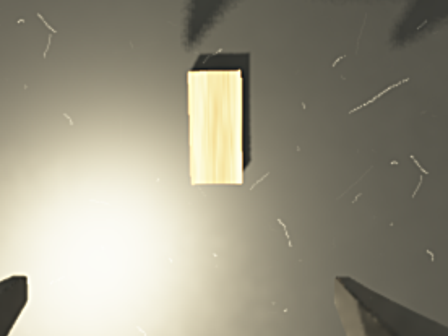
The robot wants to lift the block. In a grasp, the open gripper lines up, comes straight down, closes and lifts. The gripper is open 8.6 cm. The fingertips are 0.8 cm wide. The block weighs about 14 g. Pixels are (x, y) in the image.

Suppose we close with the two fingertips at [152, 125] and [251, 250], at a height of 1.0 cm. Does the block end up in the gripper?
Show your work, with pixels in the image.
Way in: clear.
The fingers overlap it by 0.6 cm from their tips.
They only catch its edge, so the first finger pushes it aside.
Answer: No
